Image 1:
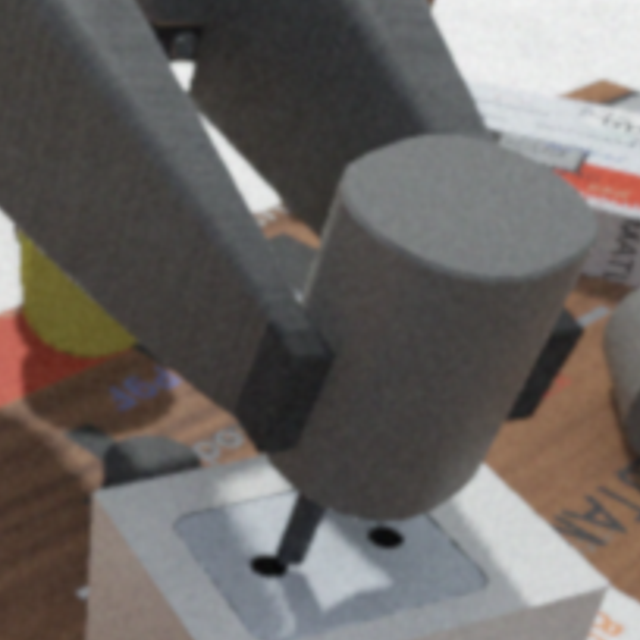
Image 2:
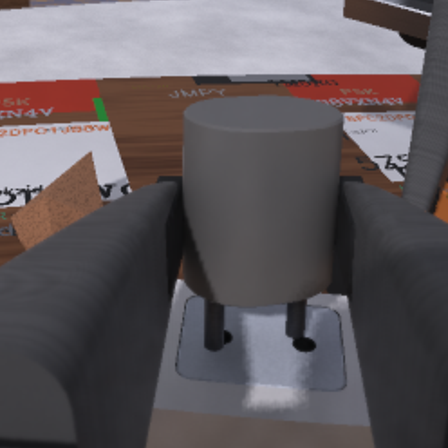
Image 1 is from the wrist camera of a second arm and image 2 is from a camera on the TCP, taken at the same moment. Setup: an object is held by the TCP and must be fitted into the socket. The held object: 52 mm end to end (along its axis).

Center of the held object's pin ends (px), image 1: (333, 531)
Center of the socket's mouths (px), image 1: (328, 551)
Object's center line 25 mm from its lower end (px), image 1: (391, 392)
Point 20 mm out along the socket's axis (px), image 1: (353, 431)
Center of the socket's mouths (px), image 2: (262, 340)
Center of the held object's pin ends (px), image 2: (255, 341)
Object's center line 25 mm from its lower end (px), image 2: (259, 238)
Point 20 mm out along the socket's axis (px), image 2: (272, 268)
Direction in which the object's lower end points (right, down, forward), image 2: [-0.04, 0.94, 0.35]
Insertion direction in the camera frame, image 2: [-0.11, 0.87, 0.49]
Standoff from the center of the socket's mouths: 1.5 mm
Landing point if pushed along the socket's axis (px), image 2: (254, 346)
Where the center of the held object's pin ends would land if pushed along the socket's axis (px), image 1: (331, 539)
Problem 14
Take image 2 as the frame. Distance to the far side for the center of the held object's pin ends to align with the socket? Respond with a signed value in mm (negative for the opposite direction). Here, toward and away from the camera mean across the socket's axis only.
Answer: 2.3
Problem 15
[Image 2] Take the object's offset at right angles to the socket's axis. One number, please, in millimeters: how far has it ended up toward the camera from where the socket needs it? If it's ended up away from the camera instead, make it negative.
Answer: +2.3 mm
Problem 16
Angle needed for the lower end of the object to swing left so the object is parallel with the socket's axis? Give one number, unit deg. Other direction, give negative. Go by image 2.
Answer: 5
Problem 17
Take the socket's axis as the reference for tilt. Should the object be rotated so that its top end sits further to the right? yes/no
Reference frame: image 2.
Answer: yes
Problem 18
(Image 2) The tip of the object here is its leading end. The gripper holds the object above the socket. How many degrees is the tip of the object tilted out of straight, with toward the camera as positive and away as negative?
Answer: +9°
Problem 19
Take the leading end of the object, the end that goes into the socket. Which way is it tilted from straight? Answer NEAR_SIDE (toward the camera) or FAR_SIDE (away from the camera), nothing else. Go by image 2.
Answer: NEAR_SIDE
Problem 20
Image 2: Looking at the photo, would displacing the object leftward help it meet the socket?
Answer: No
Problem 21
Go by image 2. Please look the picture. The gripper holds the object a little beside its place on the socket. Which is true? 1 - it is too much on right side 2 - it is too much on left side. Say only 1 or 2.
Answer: 2
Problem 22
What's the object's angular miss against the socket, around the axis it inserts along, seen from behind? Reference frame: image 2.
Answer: 20 degrees counterclockwise
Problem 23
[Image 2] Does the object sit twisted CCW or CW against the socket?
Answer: It sits twisted 20° CCW.
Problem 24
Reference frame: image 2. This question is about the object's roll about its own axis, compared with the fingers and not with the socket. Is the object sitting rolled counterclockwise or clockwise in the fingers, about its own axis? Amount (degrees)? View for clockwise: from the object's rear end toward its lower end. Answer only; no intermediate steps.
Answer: 20° counterclockwise
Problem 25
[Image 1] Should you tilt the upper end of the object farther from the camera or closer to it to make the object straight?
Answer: farther
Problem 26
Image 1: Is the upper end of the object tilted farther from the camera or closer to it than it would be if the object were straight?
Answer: closer
